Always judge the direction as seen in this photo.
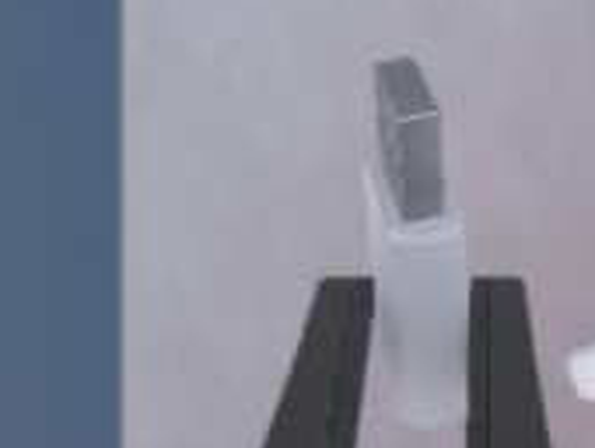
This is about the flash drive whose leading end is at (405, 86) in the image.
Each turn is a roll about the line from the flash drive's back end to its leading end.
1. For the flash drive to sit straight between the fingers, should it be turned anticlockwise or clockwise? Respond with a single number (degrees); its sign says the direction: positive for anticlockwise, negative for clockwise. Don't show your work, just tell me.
-16
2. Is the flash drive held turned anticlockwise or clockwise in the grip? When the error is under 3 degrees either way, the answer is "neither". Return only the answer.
anticlockwise
